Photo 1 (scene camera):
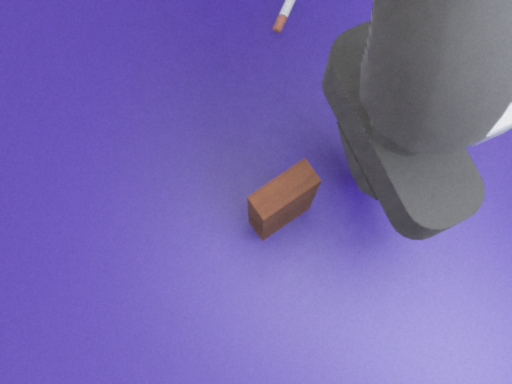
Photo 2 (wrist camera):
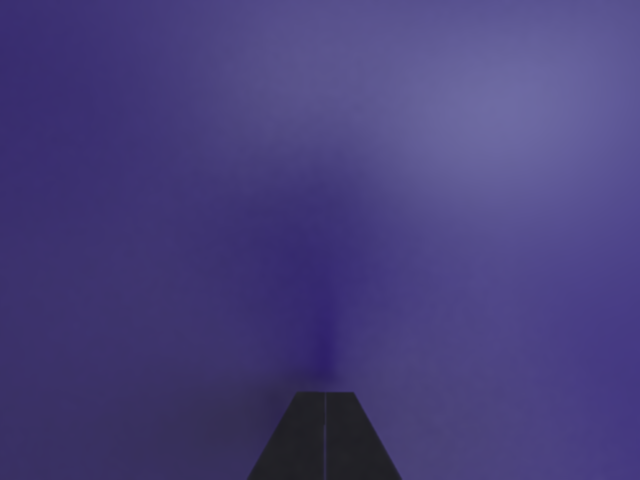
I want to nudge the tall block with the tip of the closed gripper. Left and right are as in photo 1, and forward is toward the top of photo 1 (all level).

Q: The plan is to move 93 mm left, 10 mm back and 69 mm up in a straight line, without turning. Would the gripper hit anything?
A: Yes
